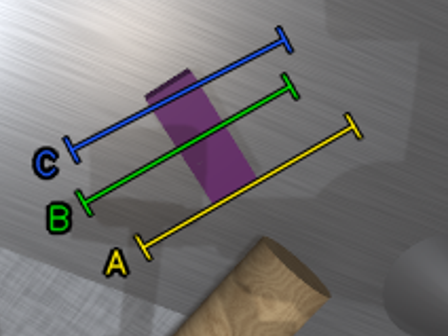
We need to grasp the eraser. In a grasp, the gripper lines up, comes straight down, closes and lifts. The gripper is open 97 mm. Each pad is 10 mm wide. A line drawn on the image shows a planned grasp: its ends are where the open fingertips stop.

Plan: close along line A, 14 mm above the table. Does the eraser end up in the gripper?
No
